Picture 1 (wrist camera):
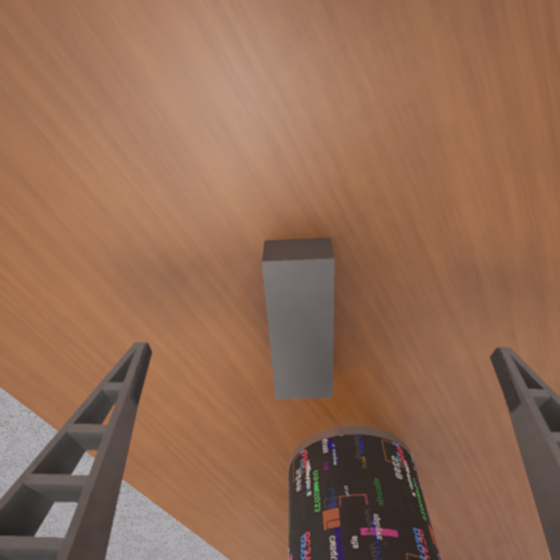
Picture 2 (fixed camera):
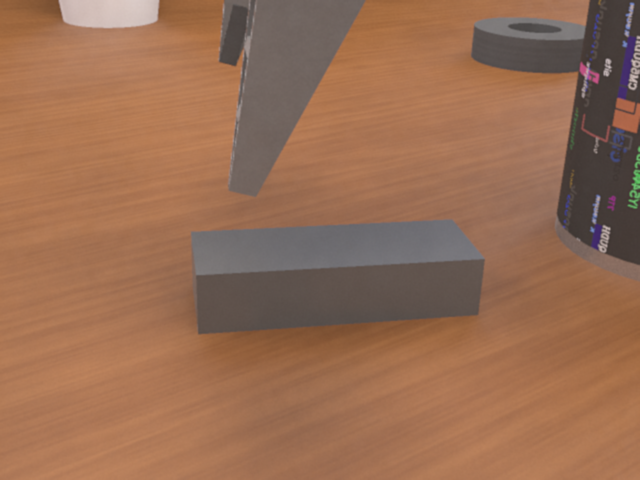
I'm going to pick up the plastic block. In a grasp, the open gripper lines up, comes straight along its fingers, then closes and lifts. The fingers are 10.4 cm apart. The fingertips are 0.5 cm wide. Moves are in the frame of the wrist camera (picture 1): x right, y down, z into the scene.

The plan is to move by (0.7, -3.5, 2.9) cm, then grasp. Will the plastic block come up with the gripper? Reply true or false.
true
